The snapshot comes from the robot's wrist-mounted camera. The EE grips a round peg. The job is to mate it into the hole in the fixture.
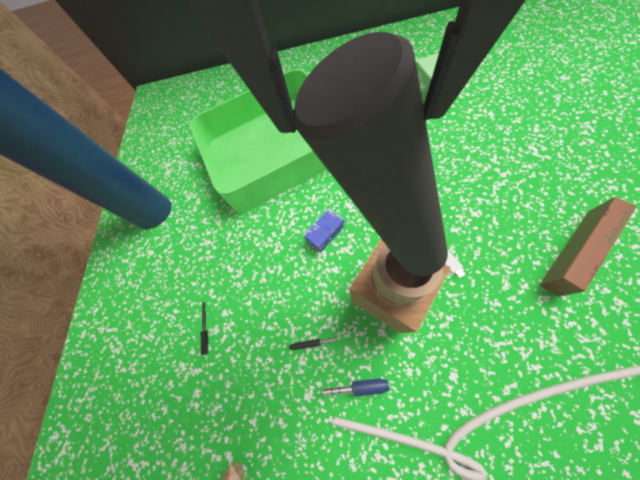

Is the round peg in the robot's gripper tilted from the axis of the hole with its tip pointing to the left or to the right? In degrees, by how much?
right, 22°

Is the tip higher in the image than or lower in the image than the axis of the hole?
higher

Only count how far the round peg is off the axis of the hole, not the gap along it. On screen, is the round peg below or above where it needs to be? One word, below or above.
above

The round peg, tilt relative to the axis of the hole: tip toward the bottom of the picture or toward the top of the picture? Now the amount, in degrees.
down, 1°

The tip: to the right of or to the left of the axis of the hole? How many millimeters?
right, 8 mm

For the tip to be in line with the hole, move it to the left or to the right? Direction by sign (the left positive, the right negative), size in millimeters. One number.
8
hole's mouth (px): [409, 264]
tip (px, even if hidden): [422, 254]
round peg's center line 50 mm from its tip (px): [408, 223]
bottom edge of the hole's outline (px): [412, 288]
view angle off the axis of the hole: 21°
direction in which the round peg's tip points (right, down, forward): [0.49, 0.36, 0.79]
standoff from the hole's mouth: 7 mm
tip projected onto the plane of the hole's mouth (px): [419, 257]
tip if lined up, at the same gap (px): [411, 262]
